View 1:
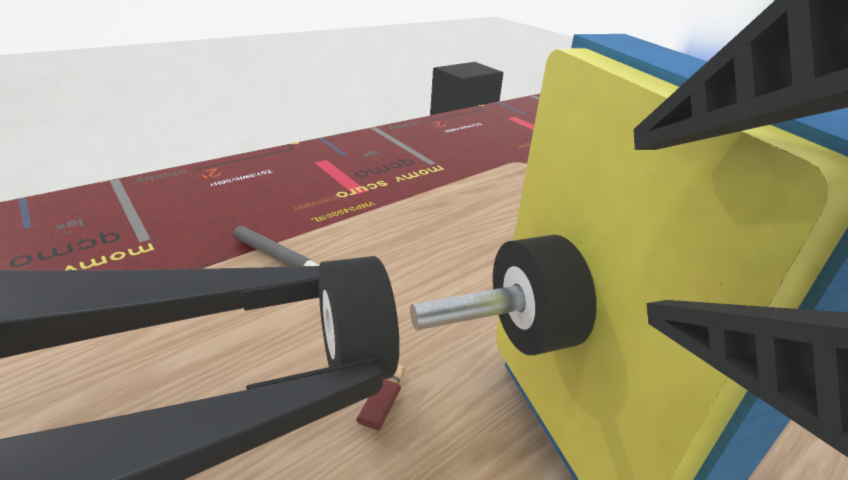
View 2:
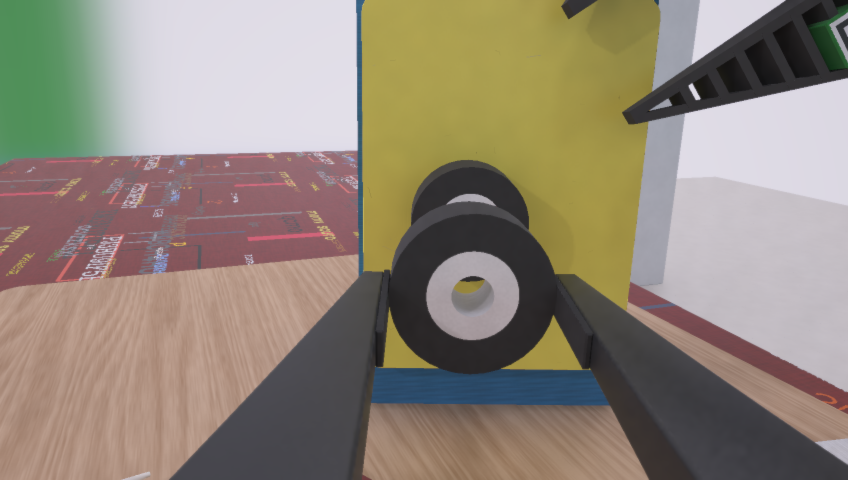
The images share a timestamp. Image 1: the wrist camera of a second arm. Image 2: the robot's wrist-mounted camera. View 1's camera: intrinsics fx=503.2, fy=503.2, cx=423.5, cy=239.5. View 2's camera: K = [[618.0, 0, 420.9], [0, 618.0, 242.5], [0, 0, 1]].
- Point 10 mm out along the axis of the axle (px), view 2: (485, 269)
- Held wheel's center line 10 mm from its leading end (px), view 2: (469, 286)

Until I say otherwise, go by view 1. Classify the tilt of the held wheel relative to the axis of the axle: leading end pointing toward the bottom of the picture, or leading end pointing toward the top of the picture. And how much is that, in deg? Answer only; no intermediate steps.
1 deg down
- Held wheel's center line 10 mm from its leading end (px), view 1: (354, 320)
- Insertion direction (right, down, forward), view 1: [0.95, -0.13, 0.30]
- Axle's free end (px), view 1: (414, 317)
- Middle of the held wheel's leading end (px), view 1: (382, 315)
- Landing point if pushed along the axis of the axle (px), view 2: (463, 264)
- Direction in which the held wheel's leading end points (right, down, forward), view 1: [0.94, -0.10, 0.32]

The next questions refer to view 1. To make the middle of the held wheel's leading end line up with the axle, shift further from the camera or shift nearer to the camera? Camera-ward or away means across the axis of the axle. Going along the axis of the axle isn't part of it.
Nearer
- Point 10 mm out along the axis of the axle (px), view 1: (386, 322)
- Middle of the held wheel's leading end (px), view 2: (466, 275)
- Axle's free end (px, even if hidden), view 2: (482, 259)

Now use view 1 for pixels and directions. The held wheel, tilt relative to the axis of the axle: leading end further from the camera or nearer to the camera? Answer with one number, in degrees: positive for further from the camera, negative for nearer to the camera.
1

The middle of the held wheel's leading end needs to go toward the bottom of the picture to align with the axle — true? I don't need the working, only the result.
Yes

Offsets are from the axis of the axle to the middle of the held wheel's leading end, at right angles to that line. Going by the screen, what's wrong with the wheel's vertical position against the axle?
It's high
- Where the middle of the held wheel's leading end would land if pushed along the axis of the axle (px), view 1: (409, 311)
